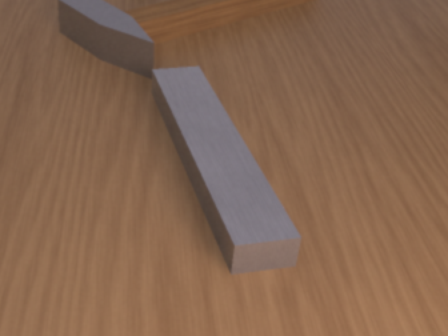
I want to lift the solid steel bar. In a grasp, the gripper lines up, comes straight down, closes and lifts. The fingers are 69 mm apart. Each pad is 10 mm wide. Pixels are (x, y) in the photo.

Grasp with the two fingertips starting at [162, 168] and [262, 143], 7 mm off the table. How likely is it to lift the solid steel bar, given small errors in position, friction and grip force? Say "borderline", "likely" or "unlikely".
borderline
